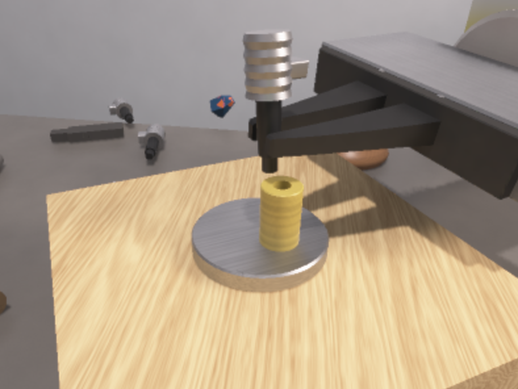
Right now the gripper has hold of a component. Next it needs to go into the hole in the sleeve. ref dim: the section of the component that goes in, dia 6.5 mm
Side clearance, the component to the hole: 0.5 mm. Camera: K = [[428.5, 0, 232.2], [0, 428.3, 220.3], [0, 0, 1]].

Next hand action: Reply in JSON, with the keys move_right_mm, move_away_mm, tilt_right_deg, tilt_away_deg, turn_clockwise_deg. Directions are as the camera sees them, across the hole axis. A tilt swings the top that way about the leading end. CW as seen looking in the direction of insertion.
{"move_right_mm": 5.0, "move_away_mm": -7.1, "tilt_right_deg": 3, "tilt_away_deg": -5, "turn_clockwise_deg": 0}
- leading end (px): (269, 170)
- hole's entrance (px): (282, 185)
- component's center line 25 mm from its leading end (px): (268, 107)
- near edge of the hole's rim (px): (281, 189)
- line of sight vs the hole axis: 61.3°
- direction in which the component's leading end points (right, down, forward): [0.06, 0.88, 0.47]
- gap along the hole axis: 2.4 mm
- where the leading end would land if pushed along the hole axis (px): (269, 176)
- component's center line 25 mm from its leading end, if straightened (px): (272, 109)
